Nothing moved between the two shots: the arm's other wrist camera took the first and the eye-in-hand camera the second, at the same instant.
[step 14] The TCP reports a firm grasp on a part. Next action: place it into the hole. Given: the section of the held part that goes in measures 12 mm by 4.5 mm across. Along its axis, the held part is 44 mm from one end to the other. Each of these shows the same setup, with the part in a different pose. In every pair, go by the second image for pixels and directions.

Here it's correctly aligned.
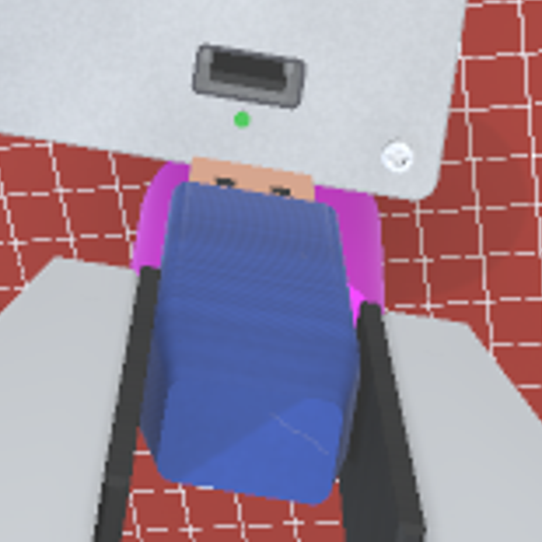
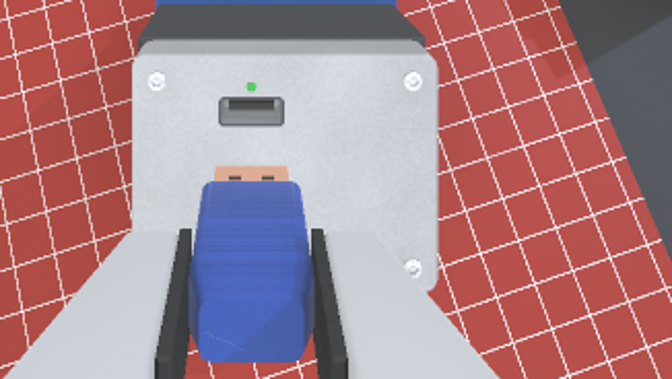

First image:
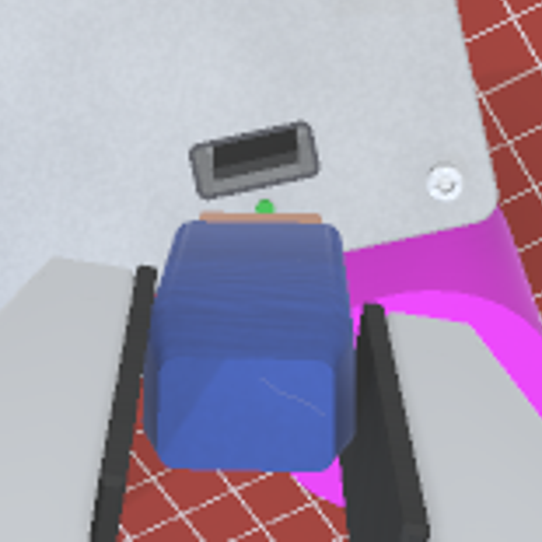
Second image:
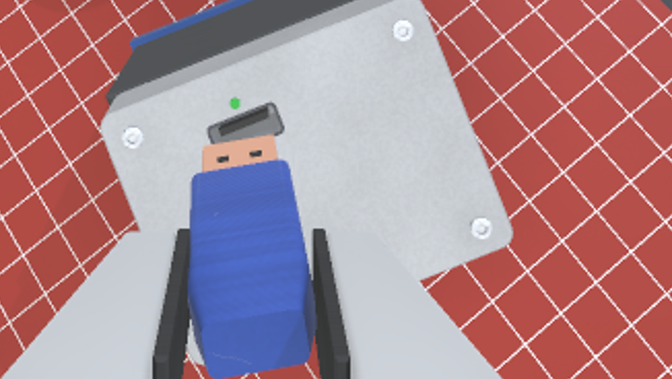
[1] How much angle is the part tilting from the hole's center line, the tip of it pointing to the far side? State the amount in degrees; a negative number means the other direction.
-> -7.9
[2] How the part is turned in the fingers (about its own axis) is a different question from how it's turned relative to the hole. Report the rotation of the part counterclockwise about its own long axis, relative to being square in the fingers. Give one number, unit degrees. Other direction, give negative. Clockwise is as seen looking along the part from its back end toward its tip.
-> +8.6
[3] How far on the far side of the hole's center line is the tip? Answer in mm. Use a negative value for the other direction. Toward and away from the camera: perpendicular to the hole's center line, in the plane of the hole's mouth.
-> -1.5
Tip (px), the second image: (240, 152)
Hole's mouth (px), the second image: (245, 129)
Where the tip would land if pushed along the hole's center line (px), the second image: (241, 121)

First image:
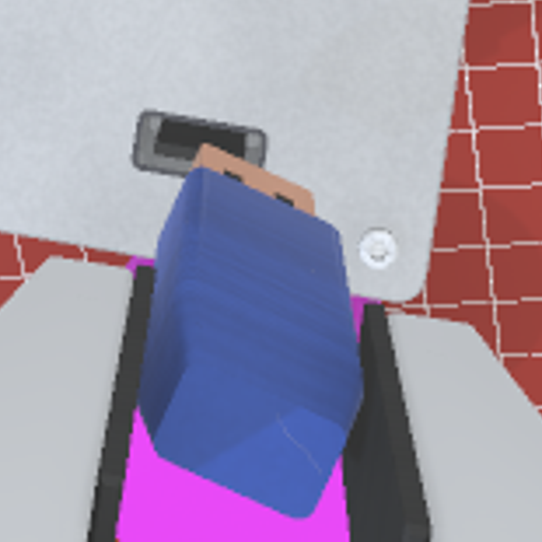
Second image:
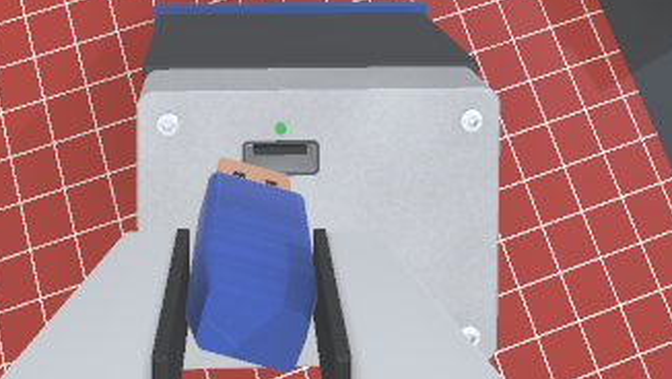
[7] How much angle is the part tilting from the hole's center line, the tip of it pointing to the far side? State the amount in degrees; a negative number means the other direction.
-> +2.5
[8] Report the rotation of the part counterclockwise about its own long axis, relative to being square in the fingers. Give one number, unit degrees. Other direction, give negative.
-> -15.3
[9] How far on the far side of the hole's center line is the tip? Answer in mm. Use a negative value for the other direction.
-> -0.8
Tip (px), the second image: (251, 178)
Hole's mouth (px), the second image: (280, 158)
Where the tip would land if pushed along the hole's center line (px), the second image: (249, 157)
